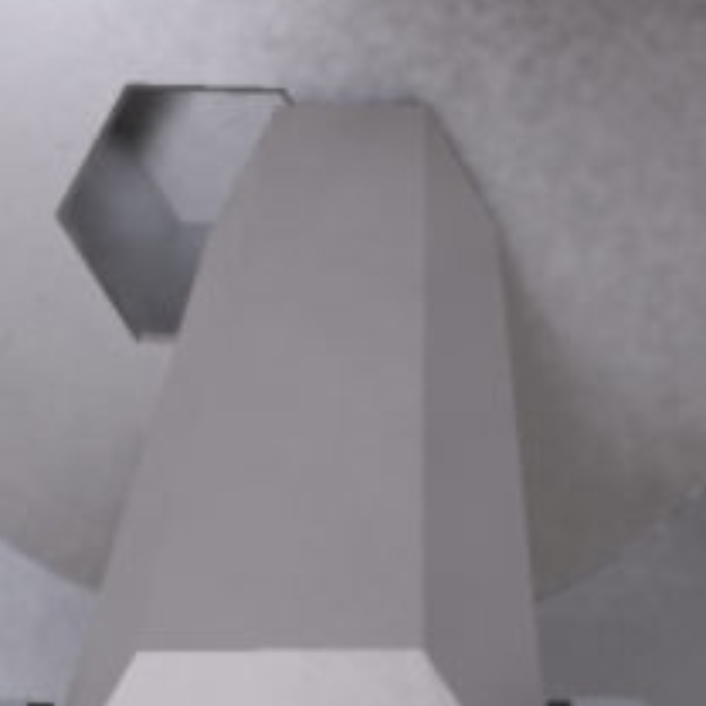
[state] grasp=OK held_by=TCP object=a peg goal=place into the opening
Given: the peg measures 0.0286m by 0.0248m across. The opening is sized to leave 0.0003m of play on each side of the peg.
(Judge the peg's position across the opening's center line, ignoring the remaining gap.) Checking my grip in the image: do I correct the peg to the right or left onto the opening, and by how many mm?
Left, 14 mm

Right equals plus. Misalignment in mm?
14 mm

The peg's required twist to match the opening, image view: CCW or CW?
CW

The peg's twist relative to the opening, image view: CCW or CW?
CCW
